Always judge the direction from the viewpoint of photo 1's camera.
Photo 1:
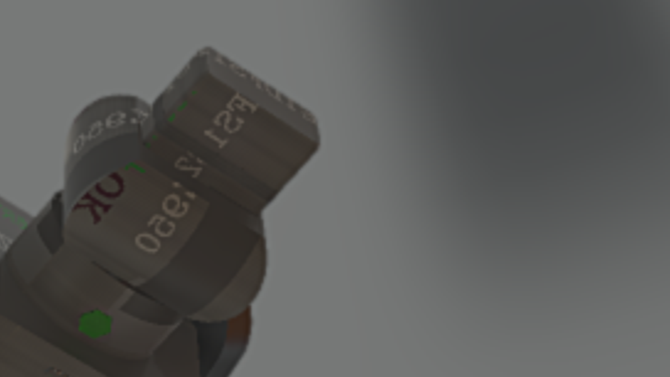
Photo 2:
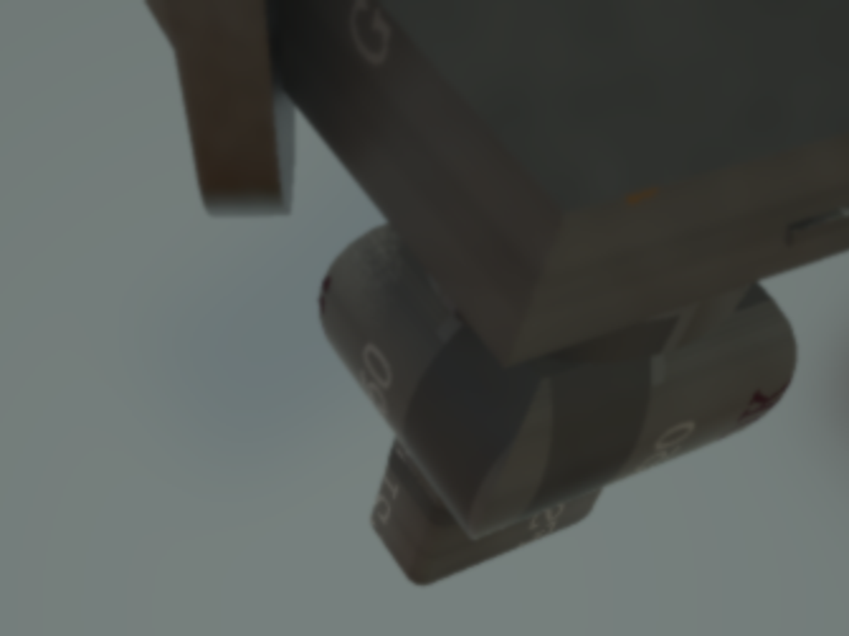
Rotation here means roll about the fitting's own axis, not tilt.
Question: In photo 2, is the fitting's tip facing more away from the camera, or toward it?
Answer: Away
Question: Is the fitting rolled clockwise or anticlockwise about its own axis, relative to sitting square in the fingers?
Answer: Clockwise
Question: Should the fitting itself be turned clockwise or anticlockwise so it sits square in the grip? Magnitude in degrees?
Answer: Anticlockwise, 32°
